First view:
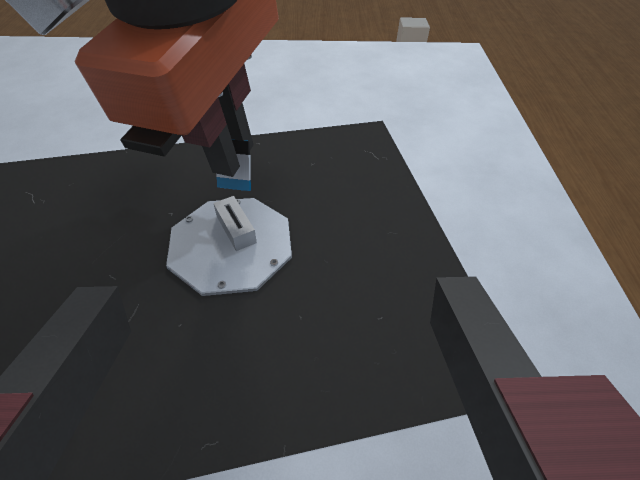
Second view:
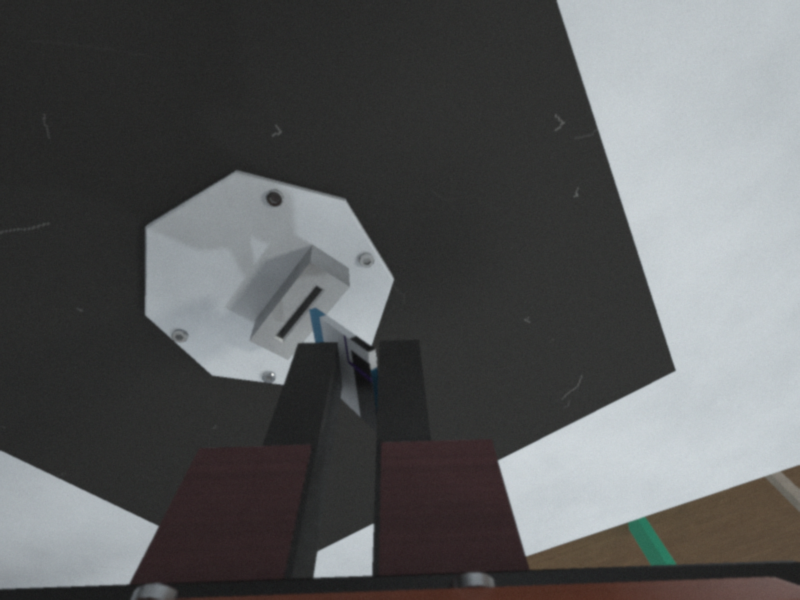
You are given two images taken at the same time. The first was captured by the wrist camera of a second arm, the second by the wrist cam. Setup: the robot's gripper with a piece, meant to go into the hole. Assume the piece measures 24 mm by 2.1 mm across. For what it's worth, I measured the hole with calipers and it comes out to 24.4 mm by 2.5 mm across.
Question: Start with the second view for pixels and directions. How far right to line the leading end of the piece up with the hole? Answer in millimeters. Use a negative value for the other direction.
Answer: -7
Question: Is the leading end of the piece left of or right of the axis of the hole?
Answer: right
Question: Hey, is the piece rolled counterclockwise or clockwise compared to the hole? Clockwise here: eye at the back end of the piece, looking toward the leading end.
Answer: counterclockwise
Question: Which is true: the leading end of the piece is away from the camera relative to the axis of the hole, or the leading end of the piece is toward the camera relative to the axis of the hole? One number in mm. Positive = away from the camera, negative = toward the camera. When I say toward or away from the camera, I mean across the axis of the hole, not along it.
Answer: -2
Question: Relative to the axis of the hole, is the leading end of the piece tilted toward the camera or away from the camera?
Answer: away
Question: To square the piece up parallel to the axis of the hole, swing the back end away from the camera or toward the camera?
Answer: away
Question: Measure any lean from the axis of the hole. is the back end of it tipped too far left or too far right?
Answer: right
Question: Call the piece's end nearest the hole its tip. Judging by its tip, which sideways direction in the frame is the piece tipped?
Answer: Left
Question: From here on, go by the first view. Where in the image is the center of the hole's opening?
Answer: [233, 216]
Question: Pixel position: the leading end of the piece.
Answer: [233, 189]
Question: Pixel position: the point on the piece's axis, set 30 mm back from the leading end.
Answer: [232, 142]
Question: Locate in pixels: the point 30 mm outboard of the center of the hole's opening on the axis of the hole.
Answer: [226, 183]
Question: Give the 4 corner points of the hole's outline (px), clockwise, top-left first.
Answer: [225, 205], [228, 204], [242, 226], [238, 228]
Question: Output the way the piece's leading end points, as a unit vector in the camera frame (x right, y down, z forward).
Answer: [-0.04, 0.94, 0.33]
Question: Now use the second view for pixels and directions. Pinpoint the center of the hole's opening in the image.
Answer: [298, 314]
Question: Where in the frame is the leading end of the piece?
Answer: [318, 344]
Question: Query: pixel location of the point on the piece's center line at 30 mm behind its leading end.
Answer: [372, 389]
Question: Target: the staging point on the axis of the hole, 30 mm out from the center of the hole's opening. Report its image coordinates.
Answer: [290, 374]
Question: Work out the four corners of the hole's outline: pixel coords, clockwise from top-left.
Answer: [316, 286], [322, 290], [282, 340], [275, 337]
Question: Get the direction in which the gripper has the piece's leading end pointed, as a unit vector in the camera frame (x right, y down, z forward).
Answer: [-0.59, -0.28, 0.76]
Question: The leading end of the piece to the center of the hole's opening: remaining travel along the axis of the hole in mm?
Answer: 18 mm
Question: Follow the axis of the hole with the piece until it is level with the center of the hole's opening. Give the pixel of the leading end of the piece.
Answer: [320, 311]
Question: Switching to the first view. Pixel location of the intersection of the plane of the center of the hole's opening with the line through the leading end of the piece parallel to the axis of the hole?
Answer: [237, 208]
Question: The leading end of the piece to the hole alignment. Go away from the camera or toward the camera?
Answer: toward
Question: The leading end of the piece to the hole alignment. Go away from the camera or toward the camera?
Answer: toward
